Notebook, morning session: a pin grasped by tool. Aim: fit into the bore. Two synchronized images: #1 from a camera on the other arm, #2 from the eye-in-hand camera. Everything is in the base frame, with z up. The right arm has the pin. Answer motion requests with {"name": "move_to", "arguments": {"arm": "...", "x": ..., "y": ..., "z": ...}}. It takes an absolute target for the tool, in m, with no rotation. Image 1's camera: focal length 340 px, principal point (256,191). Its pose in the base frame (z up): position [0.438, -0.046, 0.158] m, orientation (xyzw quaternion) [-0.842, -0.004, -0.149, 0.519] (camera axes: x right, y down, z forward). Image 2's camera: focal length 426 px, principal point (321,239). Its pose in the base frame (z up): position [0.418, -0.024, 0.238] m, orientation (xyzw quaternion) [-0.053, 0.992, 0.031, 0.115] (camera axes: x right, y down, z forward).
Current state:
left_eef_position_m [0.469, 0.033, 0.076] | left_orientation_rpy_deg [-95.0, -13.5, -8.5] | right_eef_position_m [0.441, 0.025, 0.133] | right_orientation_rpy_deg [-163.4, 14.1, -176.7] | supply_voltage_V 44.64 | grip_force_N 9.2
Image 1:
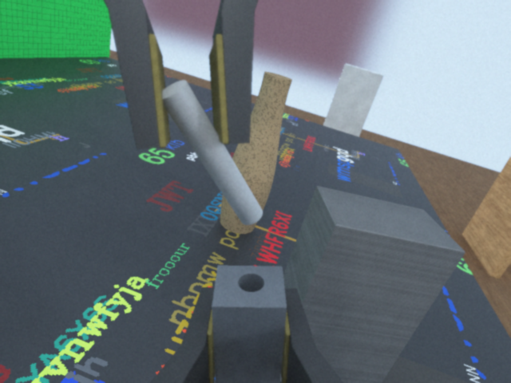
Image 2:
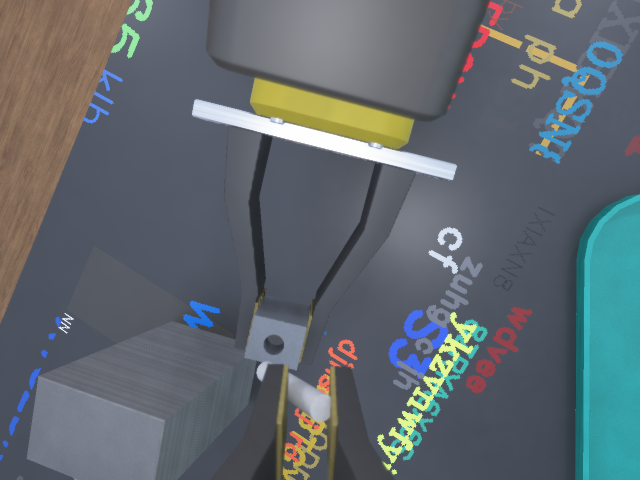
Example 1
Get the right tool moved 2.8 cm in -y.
{"name": "move_to", "arguments": {"arm": "right", "x": 0.441, "y": -0.003, "z": 0.133}}
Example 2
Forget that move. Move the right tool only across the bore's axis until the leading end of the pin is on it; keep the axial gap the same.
{"name": "move_to", "arguments": {"arm": "right", "x": 0.441, "y": 0.023, "z": 0.133}}
